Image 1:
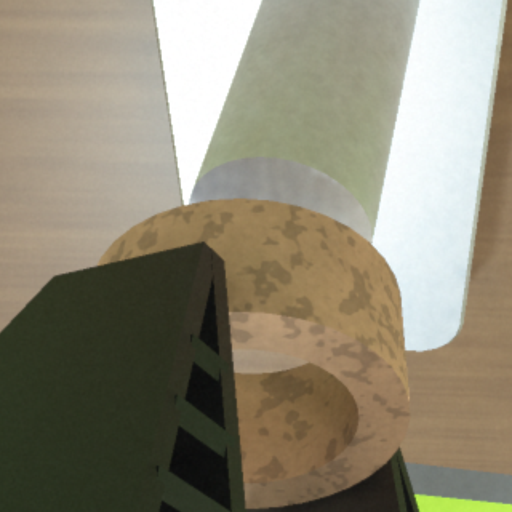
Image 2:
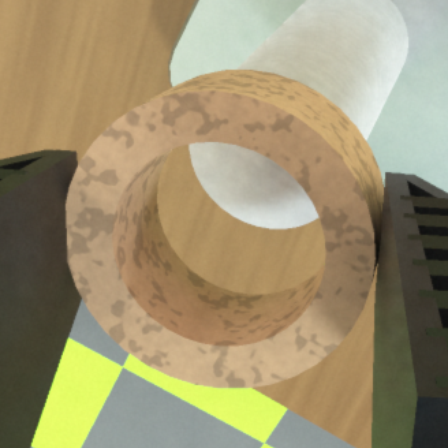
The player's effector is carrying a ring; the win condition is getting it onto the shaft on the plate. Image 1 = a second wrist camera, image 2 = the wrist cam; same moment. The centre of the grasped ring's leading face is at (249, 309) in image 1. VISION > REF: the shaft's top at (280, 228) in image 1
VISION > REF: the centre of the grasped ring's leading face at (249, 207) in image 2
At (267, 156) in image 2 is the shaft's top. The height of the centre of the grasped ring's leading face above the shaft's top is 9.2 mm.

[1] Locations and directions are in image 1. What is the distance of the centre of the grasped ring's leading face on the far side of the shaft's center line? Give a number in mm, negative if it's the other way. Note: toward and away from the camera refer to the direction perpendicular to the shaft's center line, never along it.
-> +1.6

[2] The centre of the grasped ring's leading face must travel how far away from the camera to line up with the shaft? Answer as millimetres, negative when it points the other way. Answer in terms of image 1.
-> -1.6

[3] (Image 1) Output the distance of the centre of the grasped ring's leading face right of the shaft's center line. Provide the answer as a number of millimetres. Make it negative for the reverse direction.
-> -0.7

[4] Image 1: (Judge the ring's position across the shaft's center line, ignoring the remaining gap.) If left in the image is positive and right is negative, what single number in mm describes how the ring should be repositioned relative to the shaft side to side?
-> -0.7 mm

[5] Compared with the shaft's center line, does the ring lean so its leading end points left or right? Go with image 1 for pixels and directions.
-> left
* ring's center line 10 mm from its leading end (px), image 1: (246, 396)
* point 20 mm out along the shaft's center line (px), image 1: (234, 395)
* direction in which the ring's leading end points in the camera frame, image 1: [-0.11, -0.76, 0.64]
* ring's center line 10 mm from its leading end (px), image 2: (225, 238)
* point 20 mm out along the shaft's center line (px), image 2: (206, 242)
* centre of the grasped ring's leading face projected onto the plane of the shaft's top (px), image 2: (274, 170)
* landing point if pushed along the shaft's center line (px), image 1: (270, 237)

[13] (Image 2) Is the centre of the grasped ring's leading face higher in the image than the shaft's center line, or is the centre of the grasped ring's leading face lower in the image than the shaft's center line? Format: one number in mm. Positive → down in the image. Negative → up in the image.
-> +1.6
